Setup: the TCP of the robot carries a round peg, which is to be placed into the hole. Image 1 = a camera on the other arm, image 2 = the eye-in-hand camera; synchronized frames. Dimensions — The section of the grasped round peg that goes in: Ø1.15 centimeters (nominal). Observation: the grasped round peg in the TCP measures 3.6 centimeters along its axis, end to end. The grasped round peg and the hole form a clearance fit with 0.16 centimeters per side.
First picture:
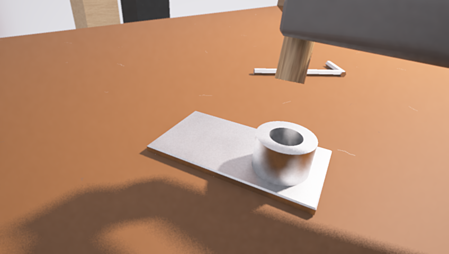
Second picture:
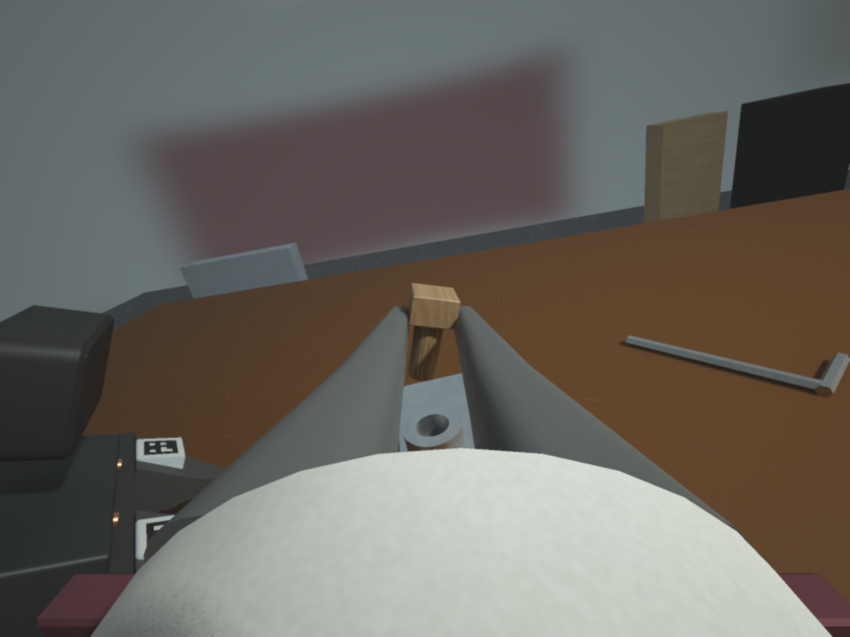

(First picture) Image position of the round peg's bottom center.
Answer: x=289, y=81

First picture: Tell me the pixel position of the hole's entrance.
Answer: x=286, y=136

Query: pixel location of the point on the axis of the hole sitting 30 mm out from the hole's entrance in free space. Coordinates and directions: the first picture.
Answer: x=300, y=67

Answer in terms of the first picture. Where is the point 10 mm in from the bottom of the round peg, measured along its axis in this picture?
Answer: x=295, y=54

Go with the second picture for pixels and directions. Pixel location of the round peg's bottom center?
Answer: x=421, y=373

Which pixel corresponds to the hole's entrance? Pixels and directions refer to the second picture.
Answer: x=432, y=425

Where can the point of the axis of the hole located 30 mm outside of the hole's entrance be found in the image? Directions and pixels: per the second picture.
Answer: x=418, y=365

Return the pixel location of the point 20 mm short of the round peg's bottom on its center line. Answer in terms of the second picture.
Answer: x=428, y=329

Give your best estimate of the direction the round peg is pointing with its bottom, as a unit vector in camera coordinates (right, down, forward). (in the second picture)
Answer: [-0.15, 0.93, 0.35]

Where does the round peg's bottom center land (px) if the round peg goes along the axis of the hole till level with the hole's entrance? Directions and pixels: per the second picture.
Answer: x=432, y=420

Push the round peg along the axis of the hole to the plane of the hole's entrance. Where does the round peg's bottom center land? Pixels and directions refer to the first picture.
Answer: x=279, y=133

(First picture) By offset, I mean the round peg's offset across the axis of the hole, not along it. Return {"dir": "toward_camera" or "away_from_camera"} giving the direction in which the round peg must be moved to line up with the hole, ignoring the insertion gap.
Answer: {"dir": "toward_camera"}

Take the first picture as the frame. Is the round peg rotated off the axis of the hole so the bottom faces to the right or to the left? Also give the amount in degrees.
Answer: 2.5° left

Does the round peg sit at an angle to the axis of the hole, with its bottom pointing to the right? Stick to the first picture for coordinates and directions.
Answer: no

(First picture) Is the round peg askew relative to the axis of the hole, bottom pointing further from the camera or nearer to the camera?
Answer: nearer

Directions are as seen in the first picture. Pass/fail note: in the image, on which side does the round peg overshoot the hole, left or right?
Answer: Left
